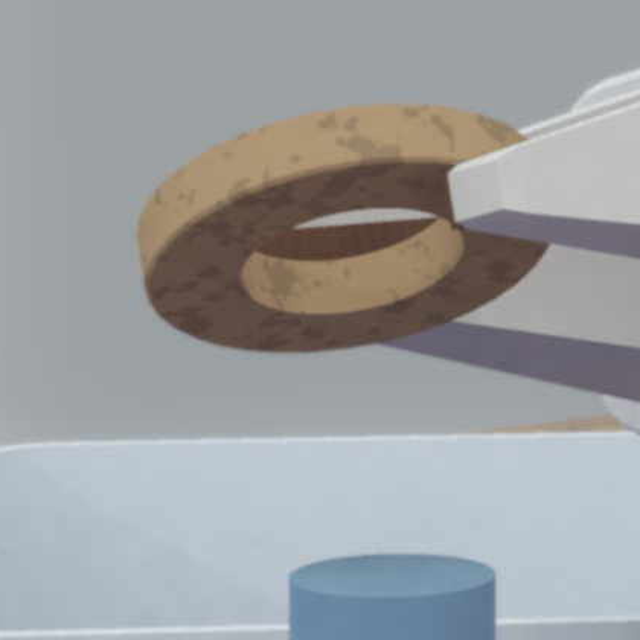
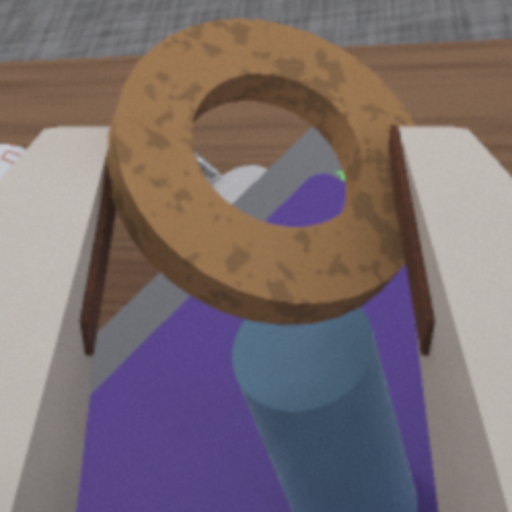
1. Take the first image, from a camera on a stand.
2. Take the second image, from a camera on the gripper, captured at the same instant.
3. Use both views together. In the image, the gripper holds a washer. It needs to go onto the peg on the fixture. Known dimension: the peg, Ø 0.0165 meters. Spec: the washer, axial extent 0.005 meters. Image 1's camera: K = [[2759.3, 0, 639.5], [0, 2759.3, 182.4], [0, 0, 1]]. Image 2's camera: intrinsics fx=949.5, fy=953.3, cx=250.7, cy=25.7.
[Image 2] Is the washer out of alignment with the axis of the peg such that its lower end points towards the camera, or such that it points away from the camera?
away
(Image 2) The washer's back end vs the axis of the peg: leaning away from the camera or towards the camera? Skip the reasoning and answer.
towards
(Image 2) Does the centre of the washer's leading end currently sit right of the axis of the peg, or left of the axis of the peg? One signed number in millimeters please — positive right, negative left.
2.0
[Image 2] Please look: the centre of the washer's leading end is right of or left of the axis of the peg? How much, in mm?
2.0 mm right
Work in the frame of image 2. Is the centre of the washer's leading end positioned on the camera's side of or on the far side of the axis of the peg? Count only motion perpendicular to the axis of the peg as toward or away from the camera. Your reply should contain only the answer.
far side
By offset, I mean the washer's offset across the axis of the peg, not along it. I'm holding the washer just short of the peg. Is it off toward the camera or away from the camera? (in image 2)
It's off away from the camera.
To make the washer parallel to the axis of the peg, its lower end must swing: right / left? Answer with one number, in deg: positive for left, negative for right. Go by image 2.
-27
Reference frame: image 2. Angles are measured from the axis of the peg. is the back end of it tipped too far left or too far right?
right
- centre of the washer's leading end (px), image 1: [353, 262]
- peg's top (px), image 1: [392, 574]
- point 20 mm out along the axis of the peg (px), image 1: [390, 326]
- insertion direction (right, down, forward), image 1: [0.00, 1.00, 0.07]
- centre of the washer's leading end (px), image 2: [264, 172]
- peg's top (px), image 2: [301, 345]
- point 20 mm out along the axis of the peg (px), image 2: [261, 227]
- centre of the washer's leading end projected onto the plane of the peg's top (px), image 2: [313, 325]
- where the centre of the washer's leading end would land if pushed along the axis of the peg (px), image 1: [355, 576]
